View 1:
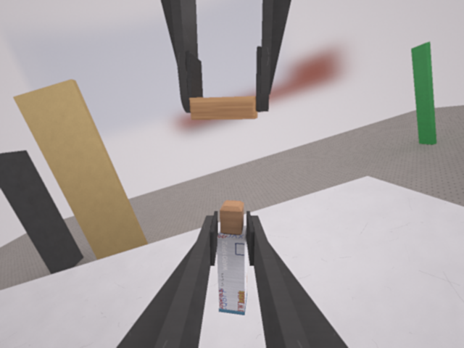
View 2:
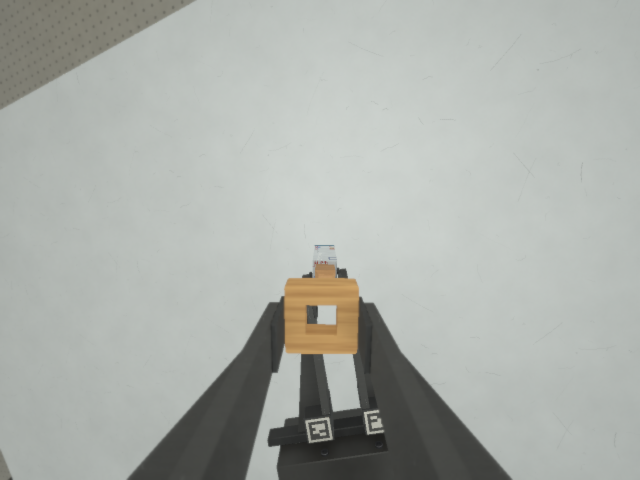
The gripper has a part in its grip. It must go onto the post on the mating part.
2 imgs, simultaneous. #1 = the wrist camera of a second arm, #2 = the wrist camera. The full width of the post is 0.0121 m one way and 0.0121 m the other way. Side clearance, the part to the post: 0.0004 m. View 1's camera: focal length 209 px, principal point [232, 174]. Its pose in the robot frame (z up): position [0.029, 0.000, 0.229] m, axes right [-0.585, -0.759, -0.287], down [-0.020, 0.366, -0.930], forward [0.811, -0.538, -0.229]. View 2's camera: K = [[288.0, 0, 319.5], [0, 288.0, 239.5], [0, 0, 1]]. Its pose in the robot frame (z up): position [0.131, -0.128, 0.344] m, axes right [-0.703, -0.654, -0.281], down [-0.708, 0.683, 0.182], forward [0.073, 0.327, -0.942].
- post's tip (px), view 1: [232, 203]
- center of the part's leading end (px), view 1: [227, 119]
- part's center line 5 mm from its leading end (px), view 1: [227, 108]
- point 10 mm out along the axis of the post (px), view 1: [232, 186]
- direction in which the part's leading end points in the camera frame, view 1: [0.01, 0.96, 0.27]
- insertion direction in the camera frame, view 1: [0.01, 0.96, 0.27]
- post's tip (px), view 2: [325, 280]
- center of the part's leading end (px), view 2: [321, 310]
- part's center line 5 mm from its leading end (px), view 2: [321, 315]
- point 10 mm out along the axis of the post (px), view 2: [325, 286]
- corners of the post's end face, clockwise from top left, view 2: [318, 274], [332, 274], [331, 287], [318, 287]
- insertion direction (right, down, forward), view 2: [0.01, -0.17, 0.98]
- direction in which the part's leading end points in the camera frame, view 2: [0.01, -0.18, 0.98]
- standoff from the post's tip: 46.1 mm
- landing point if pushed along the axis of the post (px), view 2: [321, 278]
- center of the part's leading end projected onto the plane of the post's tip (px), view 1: [229, 202]
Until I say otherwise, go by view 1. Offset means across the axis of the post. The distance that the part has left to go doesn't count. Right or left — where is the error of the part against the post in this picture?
Left
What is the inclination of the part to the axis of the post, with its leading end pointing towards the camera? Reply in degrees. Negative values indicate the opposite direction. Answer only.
0
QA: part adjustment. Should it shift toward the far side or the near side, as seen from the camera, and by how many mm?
Near side, 1.9 mm
